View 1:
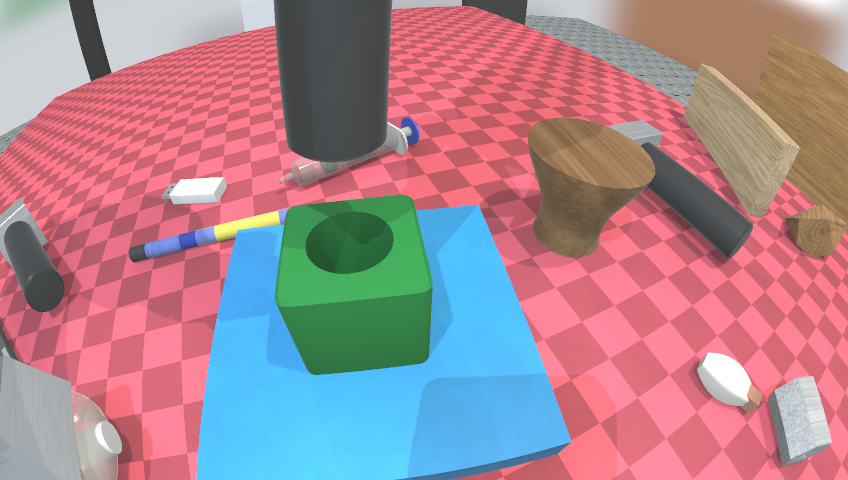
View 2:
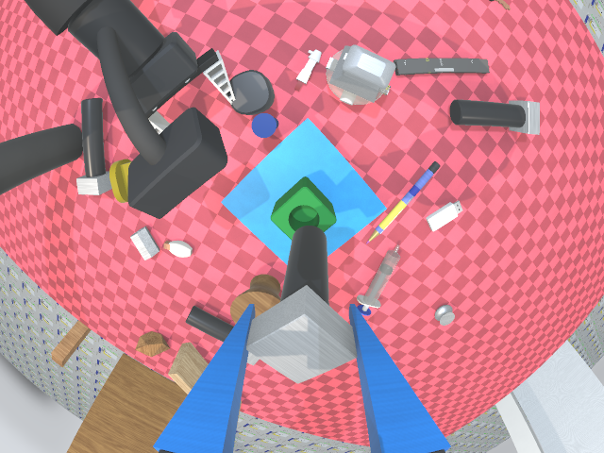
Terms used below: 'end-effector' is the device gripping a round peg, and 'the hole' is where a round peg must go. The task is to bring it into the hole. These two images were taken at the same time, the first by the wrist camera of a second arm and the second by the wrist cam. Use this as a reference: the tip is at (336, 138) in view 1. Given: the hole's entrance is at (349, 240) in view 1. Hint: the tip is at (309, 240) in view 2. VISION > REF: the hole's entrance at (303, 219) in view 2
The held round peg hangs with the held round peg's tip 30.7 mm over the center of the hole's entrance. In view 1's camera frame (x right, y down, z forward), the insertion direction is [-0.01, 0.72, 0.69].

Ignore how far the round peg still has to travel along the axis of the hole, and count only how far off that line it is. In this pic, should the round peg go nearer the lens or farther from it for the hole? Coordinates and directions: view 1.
Nearer
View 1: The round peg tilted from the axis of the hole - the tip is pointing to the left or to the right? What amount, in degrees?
3.6° left
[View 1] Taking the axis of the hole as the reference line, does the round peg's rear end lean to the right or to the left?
right
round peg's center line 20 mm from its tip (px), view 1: (334, 67)
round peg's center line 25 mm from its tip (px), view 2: (308, 257)
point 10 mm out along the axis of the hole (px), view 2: (303, 224)
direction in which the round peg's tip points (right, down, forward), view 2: [0.06, -0.43, 0.90]
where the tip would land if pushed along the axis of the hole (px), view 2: (309, 225)
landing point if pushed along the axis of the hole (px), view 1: (349, 225)
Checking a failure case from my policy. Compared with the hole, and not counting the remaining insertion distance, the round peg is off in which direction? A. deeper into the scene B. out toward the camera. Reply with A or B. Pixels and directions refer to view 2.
A
